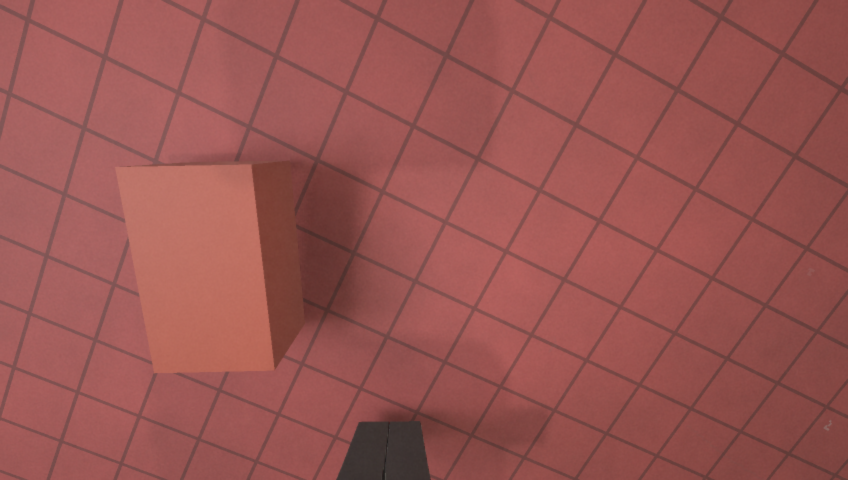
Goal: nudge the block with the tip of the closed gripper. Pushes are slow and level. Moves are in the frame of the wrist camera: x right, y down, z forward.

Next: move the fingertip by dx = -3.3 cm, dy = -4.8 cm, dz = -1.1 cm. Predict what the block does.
It slides along with almost no turn.

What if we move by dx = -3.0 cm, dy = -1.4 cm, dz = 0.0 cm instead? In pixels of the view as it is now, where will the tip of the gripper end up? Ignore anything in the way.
[297, 394]
